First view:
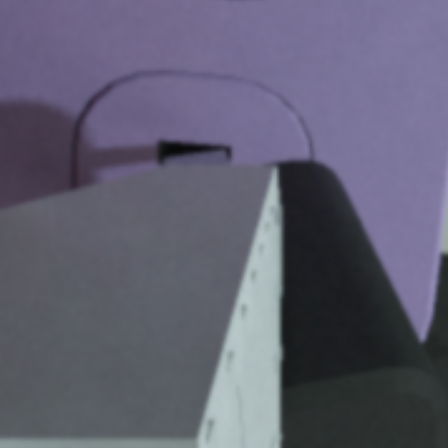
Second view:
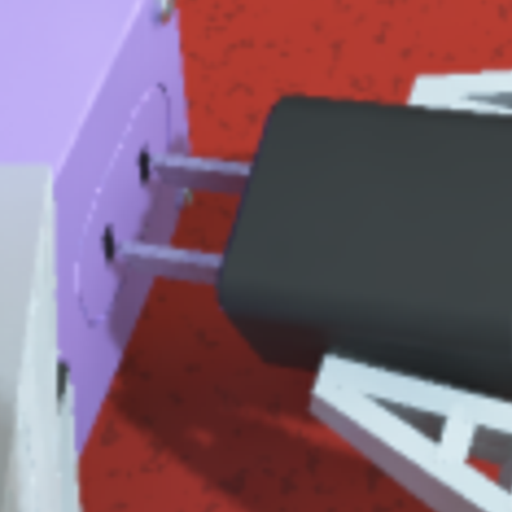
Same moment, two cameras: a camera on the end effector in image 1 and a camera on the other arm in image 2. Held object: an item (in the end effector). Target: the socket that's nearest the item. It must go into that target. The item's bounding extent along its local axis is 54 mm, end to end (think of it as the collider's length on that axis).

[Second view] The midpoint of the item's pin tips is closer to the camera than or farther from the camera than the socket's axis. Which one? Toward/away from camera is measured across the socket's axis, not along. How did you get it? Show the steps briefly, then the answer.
The second view: tip at (142, 212), socket at (126, 204)
The first view: tip at (200, 211), socket at (191, 207)
Let g be the gap along the axis, d the offset away from the second view's camera, and s the offset downward in the second view
s ≈ 0.4 mm
In the second view it looks 2.2 mm out along the axis: 0.96 g + 0.27 d = 2.2
In the first view it looks 1.0 mm across the axis (right is positive): -0.79 d - 0.62 s = 1.0
Solving: g = 2.7 mm, d = -1.6 mm
=> Closer
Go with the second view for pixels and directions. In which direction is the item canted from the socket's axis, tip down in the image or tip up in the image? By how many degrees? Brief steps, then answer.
Tip at (142, 212)
30 mm back along its center line: (362, 241)
If it were straight, that would be at (367, 274)
The difference has a component of 30.0 px up in the image
At about 8.16 px/mm, that's 30.0 / 8.16 = 3.7 mm
Its back end leans asin(3.7 / 30) = 7° that way, so its tip points down in the image
=> Down, 7°
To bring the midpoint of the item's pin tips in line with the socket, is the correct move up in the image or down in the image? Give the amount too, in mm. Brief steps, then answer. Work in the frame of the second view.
Tip at (142, 212), socket at (126, 204)
Gap along the axis ≈ 2.7 mm
Pushed straight in, it lands at (122, 206)
Its miss has a component of 3.0 px down in the image
Scale that way ≈ 7.7 px/mm
Offset = 3.0 / 7.7 = 0.4 mm
=> Up, 0.4 mm
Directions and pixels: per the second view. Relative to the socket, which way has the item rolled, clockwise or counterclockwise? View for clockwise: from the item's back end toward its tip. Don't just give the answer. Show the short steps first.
Across its tip, its midline runs from (125, 261) to (158, 164)
Matched to the socket, that would run from (122, 257) to (161, 168)
So it's rolled about 8° counterclockwise
=> Counterclockwise
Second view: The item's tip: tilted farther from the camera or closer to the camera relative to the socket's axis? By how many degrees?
Farther, 13°
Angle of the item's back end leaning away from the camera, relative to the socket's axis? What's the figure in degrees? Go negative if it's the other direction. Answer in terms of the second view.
-13
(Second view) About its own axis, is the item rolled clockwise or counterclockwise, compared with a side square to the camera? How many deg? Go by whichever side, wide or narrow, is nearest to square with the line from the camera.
Clockwise, 23°
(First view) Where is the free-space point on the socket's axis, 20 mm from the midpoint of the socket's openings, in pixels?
(166, 305)
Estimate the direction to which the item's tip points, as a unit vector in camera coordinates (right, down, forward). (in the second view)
[-0.92, -0.08, 0.39]
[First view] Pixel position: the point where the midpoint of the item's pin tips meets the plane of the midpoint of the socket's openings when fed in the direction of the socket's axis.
(203, 199)
